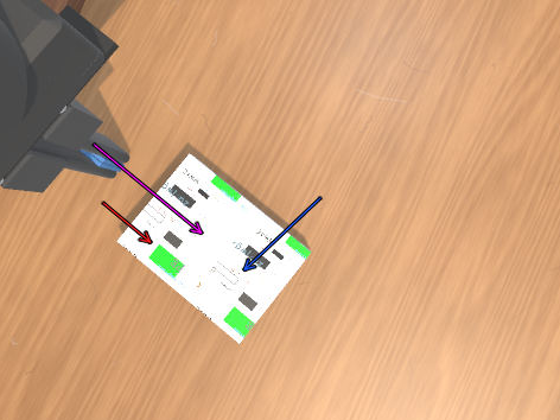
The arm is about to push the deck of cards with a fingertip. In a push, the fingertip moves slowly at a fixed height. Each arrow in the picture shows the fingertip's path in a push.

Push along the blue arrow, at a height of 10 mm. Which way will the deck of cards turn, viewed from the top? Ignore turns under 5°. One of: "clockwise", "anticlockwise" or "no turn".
clockwise
